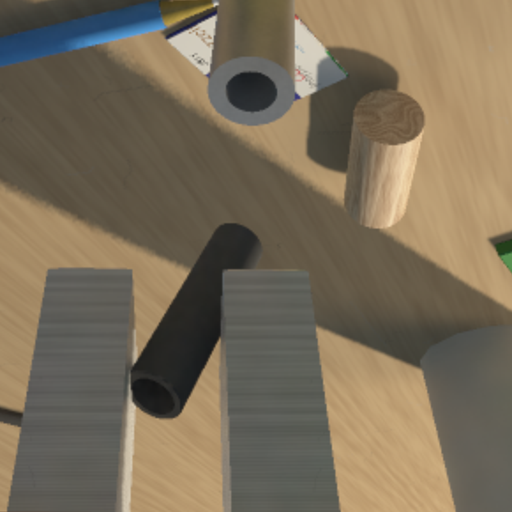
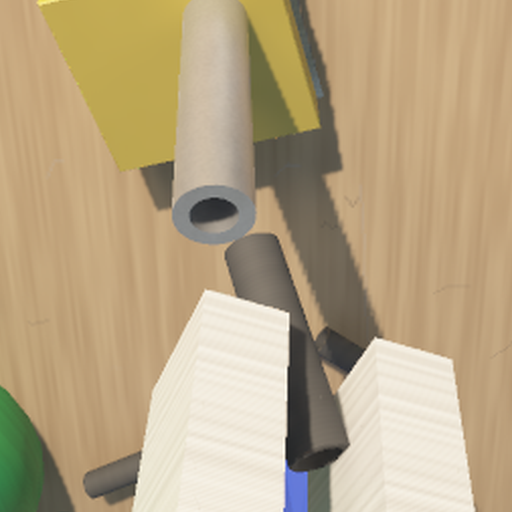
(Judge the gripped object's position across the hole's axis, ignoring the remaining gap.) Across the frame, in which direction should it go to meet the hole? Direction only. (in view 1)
right
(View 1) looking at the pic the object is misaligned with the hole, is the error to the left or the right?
to the left
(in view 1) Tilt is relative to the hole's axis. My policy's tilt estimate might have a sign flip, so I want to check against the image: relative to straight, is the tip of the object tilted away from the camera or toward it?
The tip is tilted away from the camera.
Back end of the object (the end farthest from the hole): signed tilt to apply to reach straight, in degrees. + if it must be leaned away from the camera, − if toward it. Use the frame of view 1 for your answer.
6°
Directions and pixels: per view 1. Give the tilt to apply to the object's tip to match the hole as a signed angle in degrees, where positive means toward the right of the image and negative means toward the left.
-18°
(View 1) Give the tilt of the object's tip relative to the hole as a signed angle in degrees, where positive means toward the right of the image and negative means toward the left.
+18°
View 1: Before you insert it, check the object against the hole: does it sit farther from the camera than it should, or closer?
Farther
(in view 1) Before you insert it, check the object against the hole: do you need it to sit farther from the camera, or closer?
Closer
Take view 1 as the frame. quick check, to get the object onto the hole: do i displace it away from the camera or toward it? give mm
toward the camera, 13.1 mm
